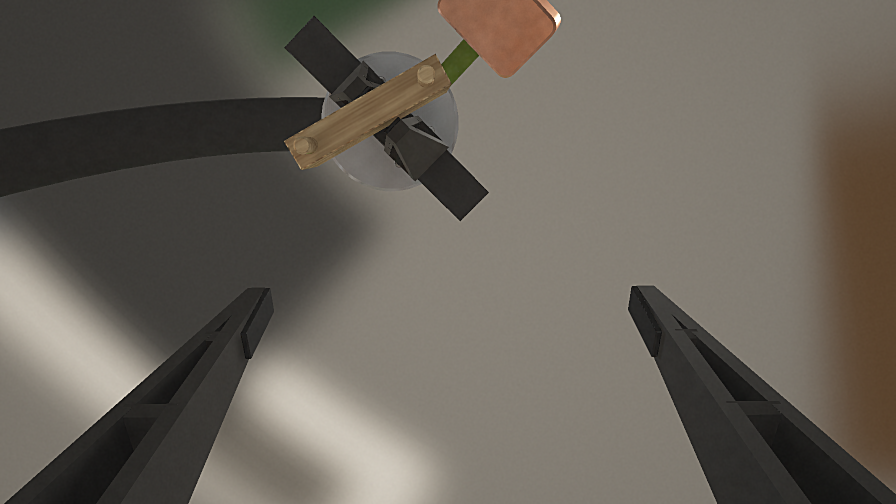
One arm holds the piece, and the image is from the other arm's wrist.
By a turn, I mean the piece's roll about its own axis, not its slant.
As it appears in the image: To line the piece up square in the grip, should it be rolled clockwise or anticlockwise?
anticlockwise
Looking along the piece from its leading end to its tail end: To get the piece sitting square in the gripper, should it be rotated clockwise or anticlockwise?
anticlockwise
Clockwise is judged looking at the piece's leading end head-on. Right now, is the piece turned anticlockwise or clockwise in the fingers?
clockwise
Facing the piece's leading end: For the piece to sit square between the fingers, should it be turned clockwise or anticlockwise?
anticlockwise
